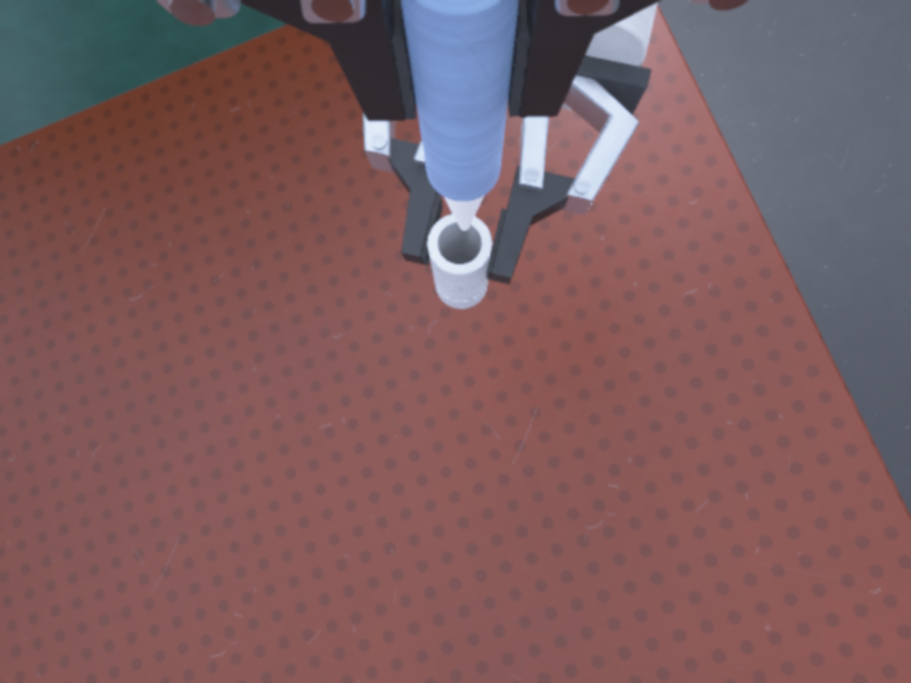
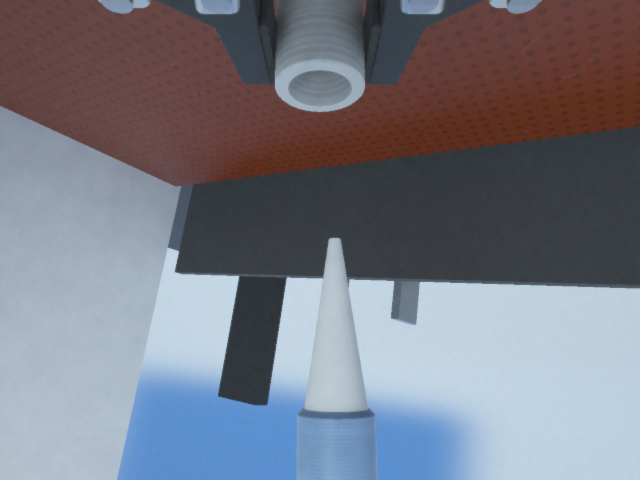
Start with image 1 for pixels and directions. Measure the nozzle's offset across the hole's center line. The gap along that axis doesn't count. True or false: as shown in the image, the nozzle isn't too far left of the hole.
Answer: True

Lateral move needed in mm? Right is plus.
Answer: -1.4 mm

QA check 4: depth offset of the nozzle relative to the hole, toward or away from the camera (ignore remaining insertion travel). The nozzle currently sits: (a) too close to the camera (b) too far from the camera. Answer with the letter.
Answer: a

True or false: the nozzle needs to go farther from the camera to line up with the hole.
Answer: True
